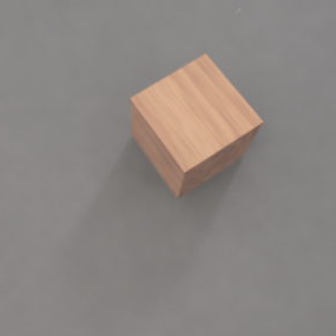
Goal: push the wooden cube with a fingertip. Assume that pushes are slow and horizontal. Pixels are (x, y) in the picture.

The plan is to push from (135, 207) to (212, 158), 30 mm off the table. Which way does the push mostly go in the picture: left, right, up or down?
right

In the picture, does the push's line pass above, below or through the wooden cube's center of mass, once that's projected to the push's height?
Below it

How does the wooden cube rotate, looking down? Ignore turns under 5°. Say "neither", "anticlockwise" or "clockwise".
anticlockwise
